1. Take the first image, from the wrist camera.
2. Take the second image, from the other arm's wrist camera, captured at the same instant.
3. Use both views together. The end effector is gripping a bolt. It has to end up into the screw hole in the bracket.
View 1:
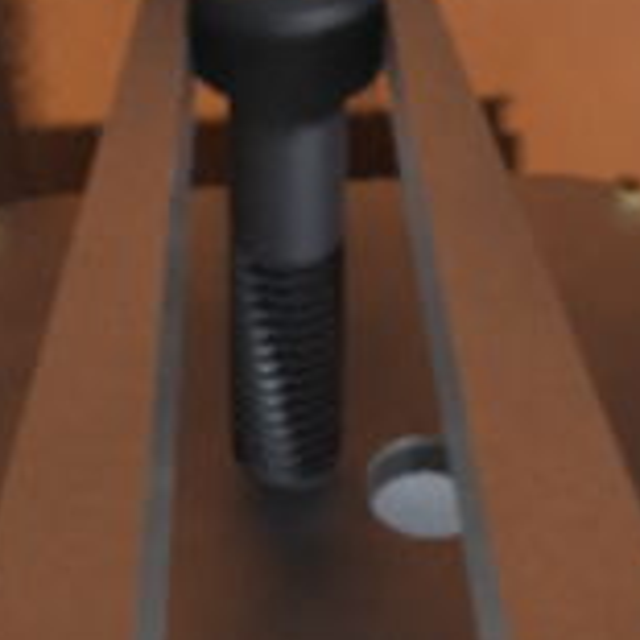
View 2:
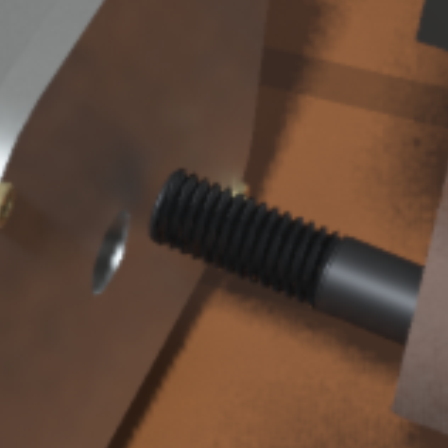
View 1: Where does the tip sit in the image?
(286, 446)
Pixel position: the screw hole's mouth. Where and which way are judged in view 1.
(427, 485)
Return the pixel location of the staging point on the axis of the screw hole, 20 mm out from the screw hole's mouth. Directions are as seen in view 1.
(423, 324)
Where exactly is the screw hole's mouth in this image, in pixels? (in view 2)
(110, 252)
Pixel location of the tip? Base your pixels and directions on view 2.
(164, 204)
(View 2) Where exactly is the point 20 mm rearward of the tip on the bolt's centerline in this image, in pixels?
(286, 254)
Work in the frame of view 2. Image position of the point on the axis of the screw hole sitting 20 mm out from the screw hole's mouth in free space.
(238, 300)
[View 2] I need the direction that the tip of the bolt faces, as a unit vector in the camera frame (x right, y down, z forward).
[-0.88, -0.40, 0.25]
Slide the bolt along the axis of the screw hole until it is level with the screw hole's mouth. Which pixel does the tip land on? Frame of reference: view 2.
(150, 199)
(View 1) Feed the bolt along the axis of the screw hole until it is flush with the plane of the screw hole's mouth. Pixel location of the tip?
(287, 464)
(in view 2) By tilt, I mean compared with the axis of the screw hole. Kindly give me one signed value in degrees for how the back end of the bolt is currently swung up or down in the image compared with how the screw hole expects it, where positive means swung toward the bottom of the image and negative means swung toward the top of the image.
+2°
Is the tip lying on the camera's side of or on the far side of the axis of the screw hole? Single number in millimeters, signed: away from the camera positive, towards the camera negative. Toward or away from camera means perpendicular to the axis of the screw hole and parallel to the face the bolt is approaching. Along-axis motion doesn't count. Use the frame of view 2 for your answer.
11.5
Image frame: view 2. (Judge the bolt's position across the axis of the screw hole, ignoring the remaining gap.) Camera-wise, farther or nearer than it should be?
Farther
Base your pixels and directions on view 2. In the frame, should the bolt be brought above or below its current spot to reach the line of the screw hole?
Below
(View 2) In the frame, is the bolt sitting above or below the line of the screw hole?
Above
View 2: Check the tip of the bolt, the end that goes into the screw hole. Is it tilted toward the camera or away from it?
Away from it
